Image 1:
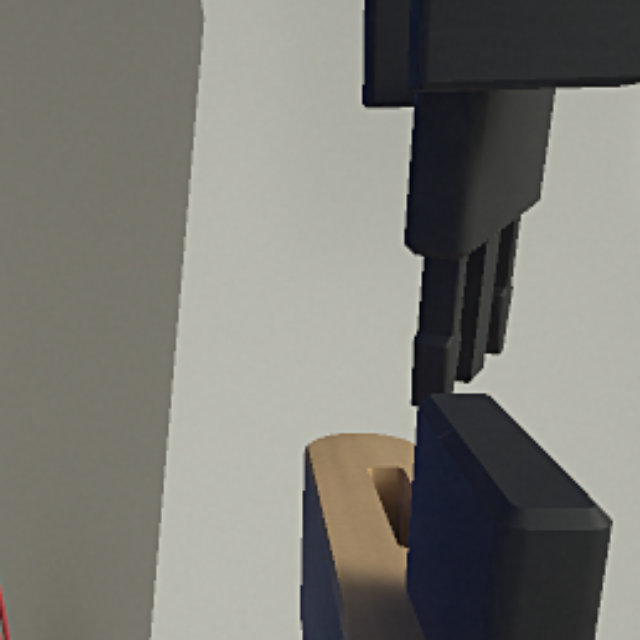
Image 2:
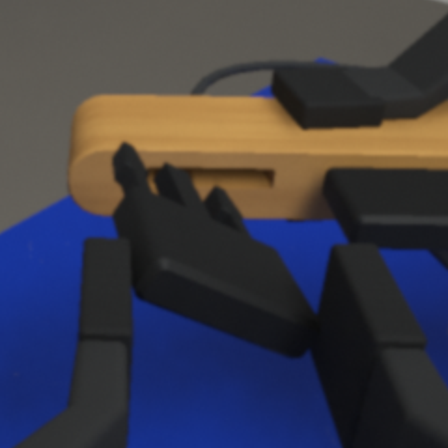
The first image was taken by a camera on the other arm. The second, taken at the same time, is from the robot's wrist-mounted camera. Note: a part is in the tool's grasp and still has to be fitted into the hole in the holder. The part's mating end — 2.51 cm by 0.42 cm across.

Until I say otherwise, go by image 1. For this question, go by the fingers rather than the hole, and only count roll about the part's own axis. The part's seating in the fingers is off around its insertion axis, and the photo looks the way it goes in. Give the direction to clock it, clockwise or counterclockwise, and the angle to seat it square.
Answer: counterclockwise, 30°
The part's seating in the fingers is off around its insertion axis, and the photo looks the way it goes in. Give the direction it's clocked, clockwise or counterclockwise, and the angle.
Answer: clockwise, 30°
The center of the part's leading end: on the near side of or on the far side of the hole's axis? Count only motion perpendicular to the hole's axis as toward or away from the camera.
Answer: Far side
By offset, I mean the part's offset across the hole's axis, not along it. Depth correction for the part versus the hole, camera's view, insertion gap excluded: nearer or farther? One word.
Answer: nearer
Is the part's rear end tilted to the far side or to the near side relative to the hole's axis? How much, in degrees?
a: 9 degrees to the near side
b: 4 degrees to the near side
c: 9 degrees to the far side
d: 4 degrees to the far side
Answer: a
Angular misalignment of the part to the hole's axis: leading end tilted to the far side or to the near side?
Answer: Far side
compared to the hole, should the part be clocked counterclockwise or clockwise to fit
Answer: counterclockwise
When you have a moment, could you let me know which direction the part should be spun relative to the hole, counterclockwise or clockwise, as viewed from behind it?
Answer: Counterclockwise
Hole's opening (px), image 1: (401, 503)
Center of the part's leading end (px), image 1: (459, 375)
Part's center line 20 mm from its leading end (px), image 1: (478, 207)
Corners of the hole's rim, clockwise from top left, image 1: (367, 467), (403, 467), (443, 547), (398, 547)
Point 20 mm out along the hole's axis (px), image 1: (412, 332)
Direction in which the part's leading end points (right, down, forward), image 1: [0.01, 0.87, 0.49]
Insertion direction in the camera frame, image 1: [0.00, 0.93, 0.36]
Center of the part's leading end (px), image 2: (169, 174)
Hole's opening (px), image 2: (210, 177)
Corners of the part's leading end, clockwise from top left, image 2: (123, 140), (225, 189), (212, 207), (110, 159)
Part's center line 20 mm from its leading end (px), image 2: (200, 241)
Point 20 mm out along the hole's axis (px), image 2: (226, 236)
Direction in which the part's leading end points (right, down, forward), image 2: [-0.15, -0.44, 0.89]
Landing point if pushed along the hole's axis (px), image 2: (163, 141)
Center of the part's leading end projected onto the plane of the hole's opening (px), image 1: (451, 475)
